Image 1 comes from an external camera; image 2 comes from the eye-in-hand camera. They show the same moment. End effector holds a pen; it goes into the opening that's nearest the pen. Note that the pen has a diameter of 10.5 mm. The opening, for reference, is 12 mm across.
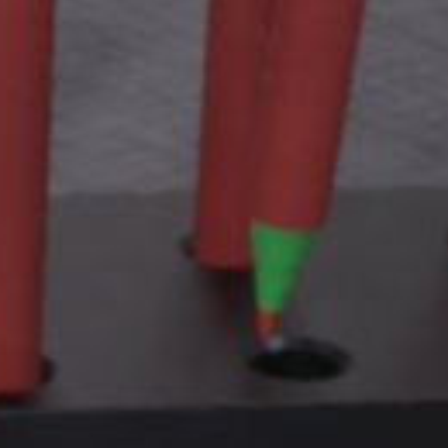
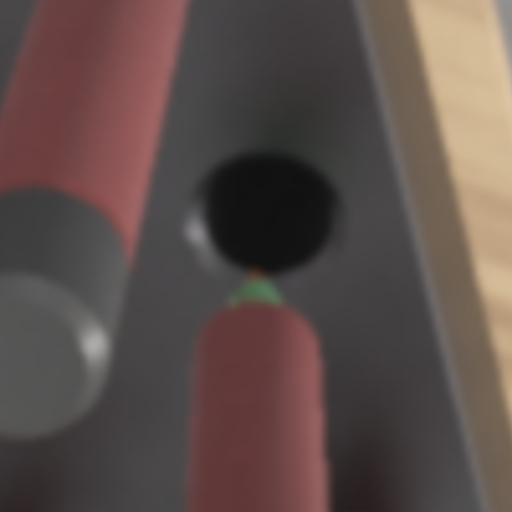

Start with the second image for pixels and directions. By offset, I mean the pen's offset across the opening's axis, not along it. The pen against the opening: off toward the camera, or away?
away
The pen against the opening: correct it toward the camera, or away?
toward the camera
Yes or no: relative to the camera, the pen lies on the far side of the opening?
Yes
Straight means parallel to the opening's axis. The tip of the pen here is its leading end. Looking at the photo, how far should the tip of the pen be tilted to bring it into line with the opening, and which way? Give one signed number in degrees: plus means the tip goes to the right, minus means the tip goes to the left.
2.8°
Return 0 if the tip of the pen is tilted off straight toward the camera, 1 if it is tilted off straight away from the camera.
1
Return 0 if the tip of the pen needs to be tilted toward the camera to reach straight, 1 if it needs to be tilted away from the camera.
0
